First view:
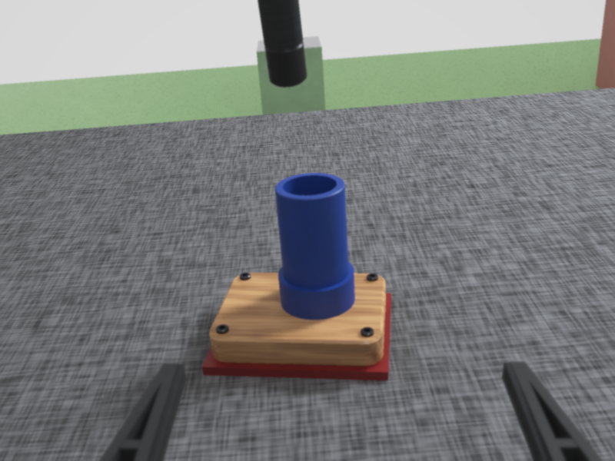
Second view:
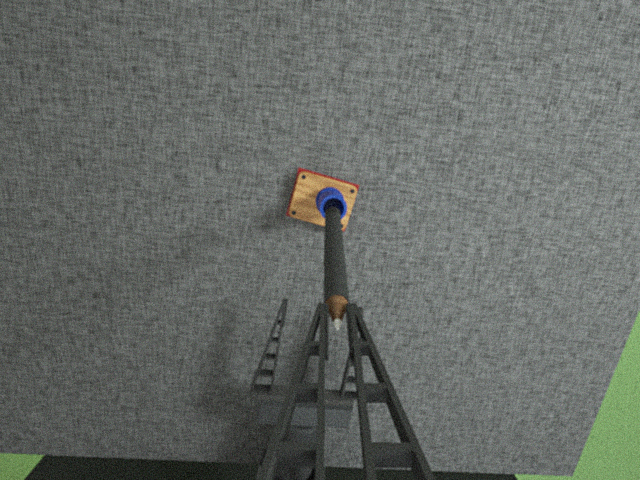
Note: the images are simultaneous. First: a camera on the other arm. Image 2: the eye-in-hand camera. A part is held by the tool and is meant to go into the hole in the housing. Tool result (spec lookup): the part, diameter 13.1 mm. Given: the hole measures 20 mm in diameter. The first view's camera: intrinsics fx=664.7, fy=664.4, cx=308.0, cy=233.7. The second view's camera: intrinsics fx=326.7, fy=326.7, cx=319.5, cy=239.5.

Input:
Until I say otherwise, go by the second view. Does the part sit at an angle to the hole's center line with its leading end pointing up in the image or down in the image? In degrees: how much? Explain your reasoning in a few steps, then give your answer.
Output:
Leading end at [332, 214]
50 mm back along its center line: [333, 241]
If it were straight, that would be at [339, 228]
The difference has a component of 13.9 px down in the image
At about 1.43 px/mm, that's 13.9 / 1.43 = 9.7 mm
Its back end leans asin(9.7 / 50) = 11° that way, so its leading end points up in the image
Answer: 11 degrees up
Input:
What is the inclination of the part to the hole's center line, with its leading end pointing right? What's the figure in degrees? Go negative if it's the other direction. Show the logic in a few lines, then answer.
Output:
Leading end at [332, 214]
50 mm back along its center line: [333, 241]
If it were straight, that would be at [339, 228]
The difference has a component of 5.0 px left
At about 1.47 px/mm, that's 5.0 / 1.47 = 3.4 mm
Its back end leans asin(3.4 / 50) = 4° that way, so its leading end points right
Answer: 4
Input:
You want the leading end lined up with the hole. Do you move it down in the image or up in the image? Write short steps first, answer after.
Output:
Leading end at [332, 214], hole at [333, 208]
Gap along the axis ≈ 38.7 mm
Pushed straight in, it lands at [328, 206]
Its miss has a component of 2.2 px up in the image
Scale that way ≈ 1.06 px/mm
Offset = 2.2 / 1.06 = 2.1 mm
Answer: down
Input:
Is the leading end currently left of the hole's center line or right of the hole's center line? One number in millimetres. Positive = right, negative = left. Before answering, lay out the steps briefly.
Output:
Leading end at [332, 214], hole at [333, 208]
Gap along the axis ≈ 38.7 mm
Pushed straight in, it lands at [328, 206]
Its miss has a component of 4.7 px left
Scale that way ≈ 1.07 px/mm
Offset = 4.7 / 1.07 = 4.4 mm
Answer: -4.4
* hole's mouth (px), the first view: [309, 185]
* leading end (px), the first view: [288, 80]
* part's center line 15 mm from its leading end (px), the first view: [283, 38]
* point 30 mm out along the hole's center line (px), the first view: [304, 105]
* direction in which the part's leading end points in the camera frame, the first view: [0.10, 0.79, 0.61]
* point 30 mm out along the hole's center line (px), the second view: [336, 214]
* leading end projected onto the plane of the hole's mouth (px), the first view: [297, 184]
